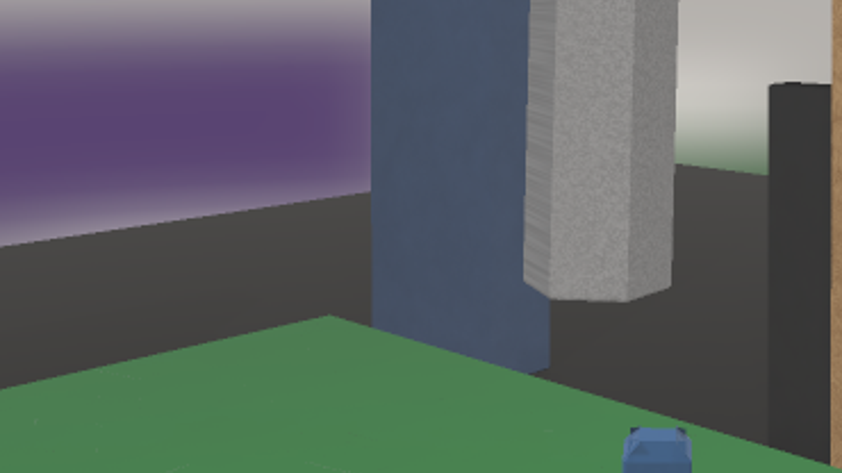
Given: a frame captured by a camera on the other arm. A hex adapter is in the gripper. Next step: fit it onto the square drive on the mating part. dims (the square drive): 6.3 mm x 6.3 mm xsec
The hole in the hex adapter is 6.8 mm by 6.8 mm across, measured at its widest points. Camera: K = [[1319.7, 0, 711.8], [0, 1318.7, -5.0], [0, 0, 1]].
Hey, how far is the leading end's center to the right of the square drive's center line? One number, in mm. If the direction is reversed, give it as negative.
-6.2
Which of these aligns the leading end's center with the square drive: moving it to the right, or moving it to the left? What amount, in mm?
6.2 mm right
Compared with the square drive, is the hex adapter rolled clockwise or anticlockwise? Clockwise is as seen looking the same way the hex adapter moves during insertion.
Anticlockwise
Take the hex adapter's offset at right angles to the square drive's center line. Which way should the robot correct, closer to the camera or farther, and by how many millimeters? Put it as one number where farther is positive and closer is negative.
-6.2 mm
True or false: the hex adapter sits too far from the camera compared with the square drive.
True
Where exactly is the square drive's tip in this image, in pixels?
(658, 434)
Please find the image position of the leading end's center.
(596, 285)
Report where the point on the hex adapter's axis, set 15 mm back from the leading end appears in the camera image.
(600, 132)
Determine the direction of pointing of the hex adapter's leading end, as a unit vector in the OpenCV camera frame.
[-0.03, 1.00, 0.01]
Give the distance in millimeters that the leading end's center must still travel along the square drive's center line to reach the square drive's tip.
12.4 mm
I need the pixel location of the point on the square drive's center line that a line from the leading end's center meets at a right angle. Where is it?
(661, 302)
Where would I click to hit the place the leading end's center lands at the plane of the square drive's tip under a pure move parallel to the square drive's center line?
(593, 411)
